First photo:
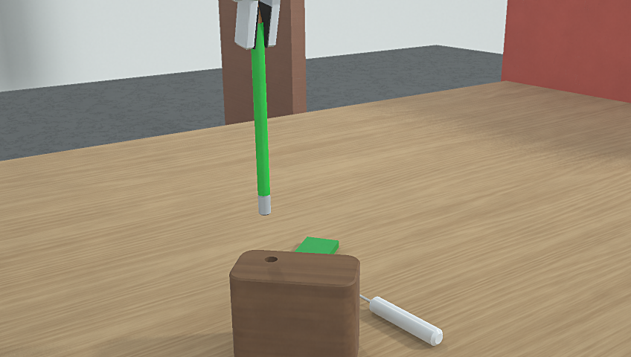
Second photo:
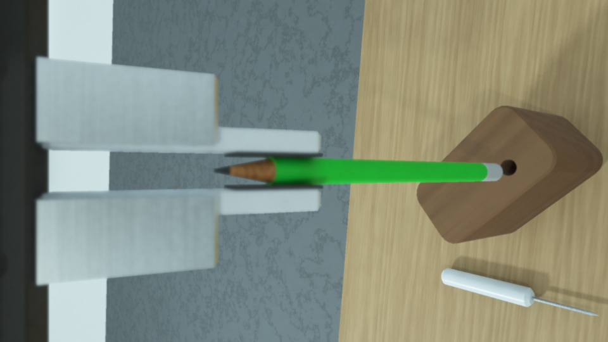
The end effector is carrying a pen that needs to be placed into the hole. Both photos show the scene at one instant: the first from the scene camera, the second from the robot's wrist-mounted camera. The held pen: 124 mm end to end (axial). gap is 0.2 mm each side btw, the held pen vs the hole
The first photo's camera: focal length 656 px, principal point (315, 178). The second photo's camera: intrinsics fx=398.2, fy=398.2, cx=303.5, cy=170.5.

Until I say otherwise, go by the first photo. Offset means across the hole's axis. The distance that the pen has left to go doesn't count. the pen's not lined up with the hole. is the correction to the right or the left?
to the right
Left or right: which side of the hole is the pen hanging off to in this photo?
left
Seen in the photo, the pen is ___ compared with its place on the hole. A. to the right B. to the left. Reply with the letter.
B
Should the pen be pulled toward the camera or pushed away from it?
pulled
